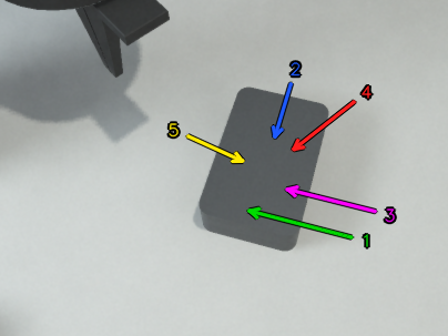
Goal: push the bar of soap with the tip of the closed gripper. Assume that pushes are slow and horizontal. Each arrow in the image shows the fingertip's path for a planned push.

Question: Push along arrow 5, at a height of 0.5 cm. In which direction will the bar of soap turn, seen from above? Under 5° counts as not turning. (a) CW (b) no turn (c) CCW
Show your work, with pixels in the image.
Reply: The push goes from (188, 136) to (242, 160).
In the image, it goes mostly right.
The center of mass is at (266, 166). Projected to the push's height, it's at (265, 172).
The push's line passes through the center of mass.
Pushing right, through the center of mass, slides it with almost no turn.
Answer: b
